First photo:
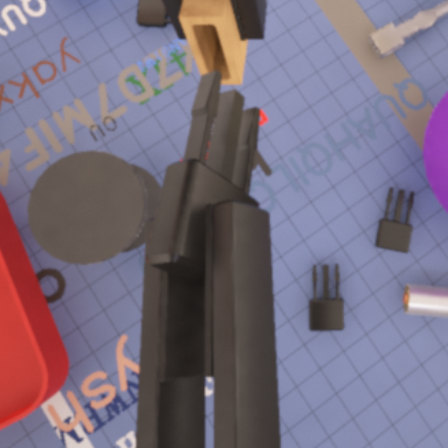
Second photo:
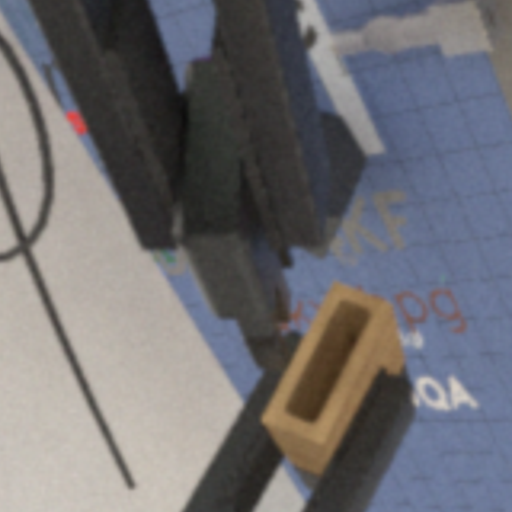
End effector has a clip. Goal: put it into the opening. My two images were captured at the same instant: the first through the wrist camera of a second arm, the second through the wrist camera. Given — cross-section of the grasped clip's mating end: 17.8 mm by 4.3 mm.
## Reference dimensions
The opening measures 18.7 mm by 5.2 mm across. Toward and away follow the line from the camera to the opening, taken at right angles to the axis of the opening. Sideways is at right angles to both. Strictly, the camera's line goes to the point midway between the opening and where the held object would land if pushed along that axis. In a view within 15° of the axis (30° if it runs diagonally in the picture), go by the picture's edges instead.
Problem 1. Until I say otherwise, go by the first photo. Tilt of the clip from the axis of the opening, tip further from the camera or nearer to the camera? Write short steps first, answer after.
If it were straight, the clip would be seen about 53° from end-on
It's seen about 55° from end-on
Its rear end leans 55 - 53 = 2° further from the camera, so its tip points nearer to the camera
Answer: nearer
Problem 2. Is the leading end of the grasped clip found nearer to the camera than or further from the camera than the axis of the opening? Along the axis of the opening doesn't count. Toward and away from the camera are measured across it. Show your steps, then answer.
The first photo: tip at [232, 93], opening at [212, 53]
The second photo: tip at [275, 312], opening at [328, 360]
Let g be the gap along the axis, d the offset away from the first photo's camera, and s the offset to the right in the first photo
s ≈ 5.6 mm
In the first photo it looks 7.5 mm out along the axis: 0.76 g + 0.65 d - 0.02 s = 7.5
In the second photo it looks -4.0 mm across the axis (right is positive): 0.9 d - 0.44 s = -4.0
Solving: g = 11.5 mm, d = -1.7 mm
Answer: nearer
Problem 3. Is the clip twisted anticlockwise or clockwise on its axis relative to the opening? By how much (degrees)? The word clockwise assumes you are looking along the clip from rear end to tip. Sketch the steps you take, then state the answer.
Across its tip, its midline runs from [224, 96] to [240, 91]
Matched to the opening, that would run from [222, 93] to [242, 93]
So it's rolled about 25° anticlockwise
Answer: 25 degrees anticlockwise
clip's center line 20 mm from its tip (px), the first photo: [218, 176]
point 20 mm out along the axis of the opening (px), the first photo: [199, 125]
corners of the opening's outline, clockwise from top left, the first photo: [190, 24], [215, 24], [231, 79], [210, 79]
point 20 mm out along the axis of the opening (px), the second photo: [304, 302]
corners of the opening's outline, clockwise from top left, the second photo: [340, 297], [373, 310], [315, 426], [281, 411]
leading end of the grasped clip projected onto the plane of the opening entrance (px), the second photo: [290, 345]
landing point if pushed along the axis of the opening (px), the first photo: [238, 53]
